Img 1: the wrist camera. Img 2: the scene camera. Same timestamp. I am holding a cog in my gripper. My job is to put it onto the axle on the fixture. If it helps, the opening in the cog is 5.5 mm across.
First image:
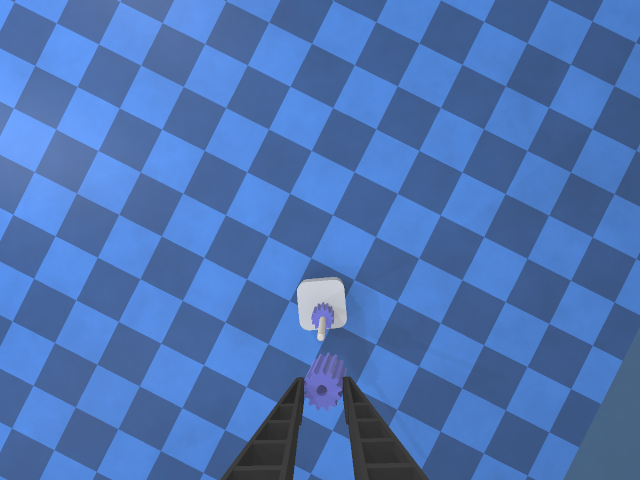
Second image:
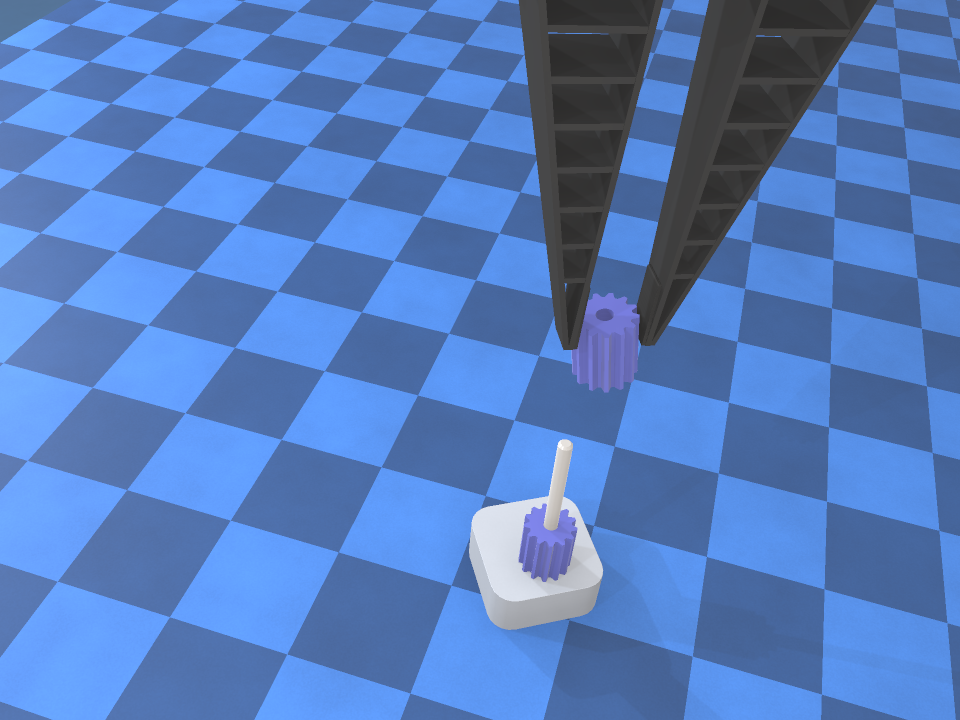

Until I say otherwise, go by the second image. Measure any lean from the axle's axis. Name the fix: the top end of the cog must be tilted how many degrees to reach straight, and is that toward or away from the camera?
3 degrees away from the camera
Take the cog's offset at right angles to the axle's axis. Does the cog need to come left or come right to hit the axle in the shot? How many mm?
Left, 8 mm
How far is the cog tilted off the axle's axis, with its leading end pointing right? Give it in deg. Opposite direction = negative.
8
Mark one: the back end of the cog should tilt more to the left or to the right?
right
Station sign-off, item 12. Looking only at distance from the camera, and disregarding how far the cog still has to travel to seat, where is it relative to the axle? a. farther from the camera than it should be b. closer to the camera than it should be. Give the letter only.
b
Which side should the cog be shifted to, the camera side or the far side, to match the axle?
The far side, 2 mm.
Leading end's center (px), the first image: (329, 370)
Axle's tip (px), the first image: (320, 337)
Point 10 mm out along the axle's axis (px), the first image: (320, 343)
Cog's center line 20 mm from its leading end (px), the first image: (322, 388)
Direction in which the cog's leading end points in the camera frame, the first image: [0.16, 0.01, 0.99]
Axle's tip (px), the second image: (565, 443)
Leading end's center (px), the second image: (604, 369)
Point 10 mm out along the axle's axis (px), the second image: (569, 422)
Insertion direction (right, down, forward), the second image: [-0.06, 0.73, 0.68]
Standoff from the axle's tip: 0.038 m
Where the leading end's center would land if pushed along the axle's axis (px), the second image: (586, 452)
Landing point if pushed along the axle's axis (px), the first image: (329, 344)
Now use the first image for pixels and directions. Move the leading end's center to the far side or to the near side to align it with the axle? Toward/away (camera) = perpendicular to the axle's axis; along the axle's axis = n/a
Near side
